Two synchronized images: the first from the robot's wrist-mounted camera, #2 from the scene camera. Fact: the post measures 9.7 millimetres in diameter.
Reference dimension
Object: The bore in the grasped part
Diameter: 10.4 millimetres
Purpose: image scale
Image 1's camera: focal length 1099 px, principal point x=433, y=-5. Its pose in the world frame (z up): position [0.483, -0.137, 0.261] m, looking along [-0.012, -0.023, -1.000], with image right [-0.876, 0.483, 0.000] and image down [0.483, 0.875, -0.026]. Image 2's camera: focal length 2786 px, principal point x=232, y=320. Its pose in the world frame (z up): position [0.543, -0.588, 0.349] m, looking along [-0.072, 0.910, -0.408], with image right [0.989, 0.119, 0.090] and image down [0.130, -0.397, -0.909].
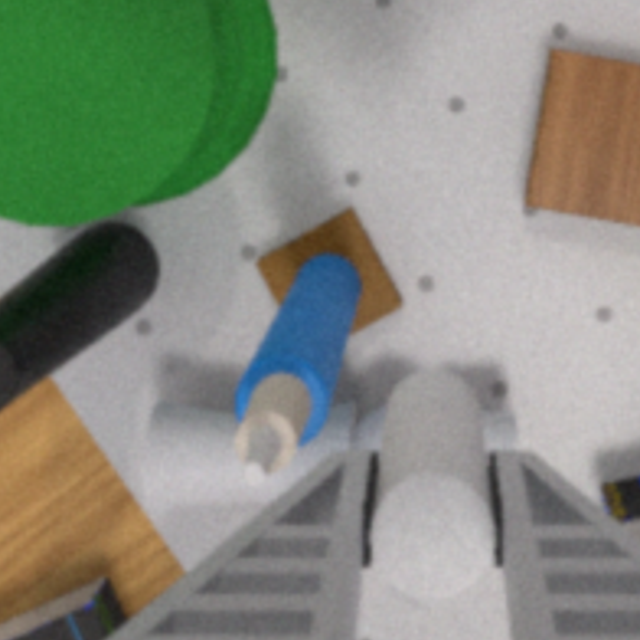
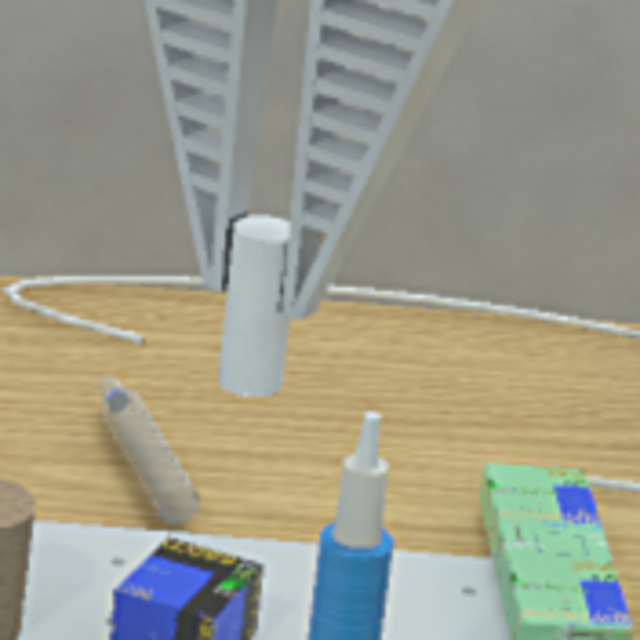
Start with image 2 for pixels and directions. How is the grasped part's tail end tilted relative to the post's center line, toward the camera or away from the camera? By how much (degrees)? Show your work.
Leading end at x=249, y=383
30 mm back along its center line: x=265, y=243
If it were straight, that would be at x=264, y=243
The difference has a component of 0.8 px away from the camera
At about 1.98 px/mm, that's 0.8 / 1.98 = 0.4 mm
Its tail end leans asin(0.4 / 30) = 1° that way, so its leading end points toward the camera
Answer: 1° away
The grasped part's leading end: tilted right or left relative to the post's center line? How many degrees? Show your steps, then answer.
Leading end at x=249, y=383
30 mm back along its center line: x=265, y=243
If it were straight, that would be at x=264, y=243
The difference has a component of 1.3 px right
At about 5.17 px/mm, that's 1.3 / 5.17 = 0.3 mm
Its tail end leans asin(0.3 / 30) = 1° that way, so its leading end points left
Answer: 1° left
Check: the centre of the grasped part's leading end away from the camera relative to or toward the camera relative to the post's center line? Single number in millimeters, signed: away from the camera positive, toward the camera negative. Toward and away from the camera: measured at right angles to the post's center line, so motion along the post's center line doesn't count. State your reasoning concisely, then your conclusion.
Image 2: leading end at x=249, y=383, post at x=372, y=415
Image 1: leading end at x=433, y=417, post at x=253, y=473
Let g be the gap along the axis, d the offset away from image 2's camera, and s the offset to the right in image 2
s ≈ -24.6 mm
In image 2 it looks 3.3 mm out along the axis: 0.9 g + 0.43 d + 0.01 s = 3.3
In image 1 it looks 19.3 mm across the axis (right is positive): 0.8 d - 0.6 s = 19.3
Solving: g = 1.2 mm, d = 5.7 mm
Answer: 5.7
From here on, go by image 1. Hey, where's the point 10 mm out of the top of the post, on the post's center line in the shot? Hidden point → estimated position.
x=240, y=506
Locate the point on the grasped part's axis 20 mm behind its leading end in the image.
x=433, y=482
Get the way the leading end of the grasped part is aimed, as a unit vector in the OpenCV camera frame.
[0.00, 0.01, 1.00]
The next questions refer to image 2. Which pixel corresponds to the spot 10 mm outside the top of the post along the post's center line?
x=377, y=369
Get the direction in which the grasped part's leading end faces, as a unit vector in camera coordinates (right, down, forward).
[-0.10, 0.91, 0.40]
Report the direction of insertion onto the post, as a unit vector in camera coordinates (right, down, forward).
[-0.09, 0.91, 0.41]
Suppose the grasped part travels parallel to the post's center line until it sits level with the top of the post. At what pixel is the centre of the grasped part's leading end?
x=249, y=388
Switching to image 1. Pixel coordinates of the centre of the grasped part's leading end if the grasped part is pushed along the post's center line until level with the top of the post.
x=433, y=414
